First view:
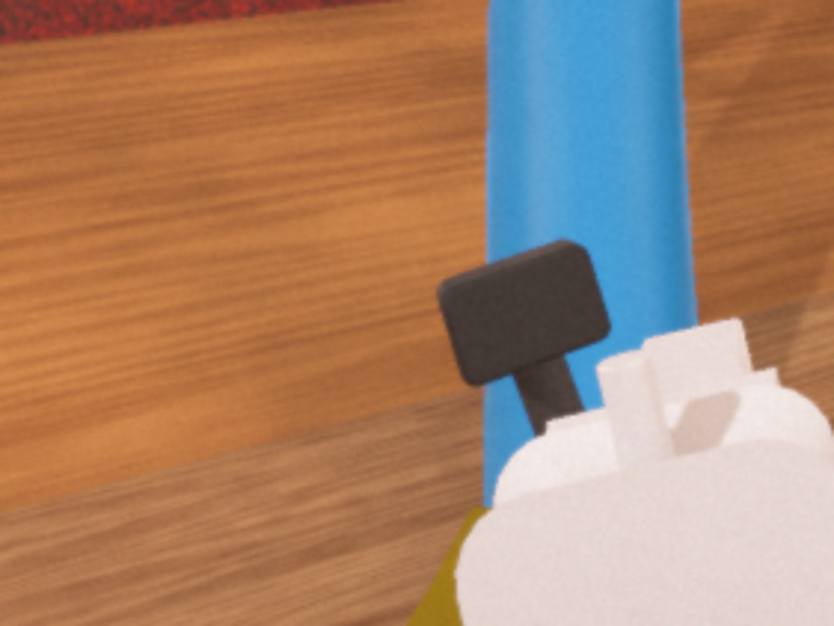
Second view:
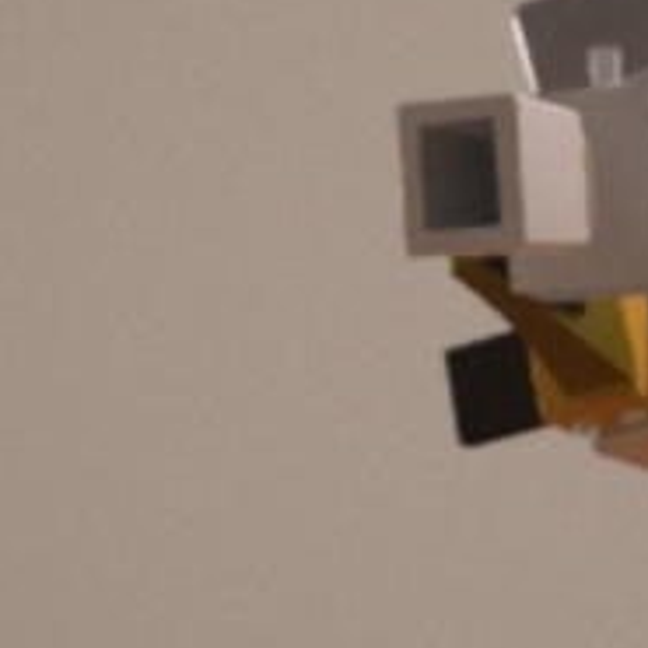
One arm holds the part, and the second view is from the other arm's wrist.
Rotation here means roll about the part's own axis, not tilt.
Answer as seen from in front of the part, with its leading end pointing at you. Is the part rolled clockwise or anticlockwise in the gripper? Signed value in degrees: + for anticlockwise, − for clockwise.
-12.8
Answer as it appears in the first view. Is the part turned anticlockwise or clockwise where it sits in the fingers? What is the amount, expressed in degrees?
Anticlockwise, 12.8 degrees
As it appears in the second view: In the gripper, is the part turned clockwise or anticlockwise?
Clockwise
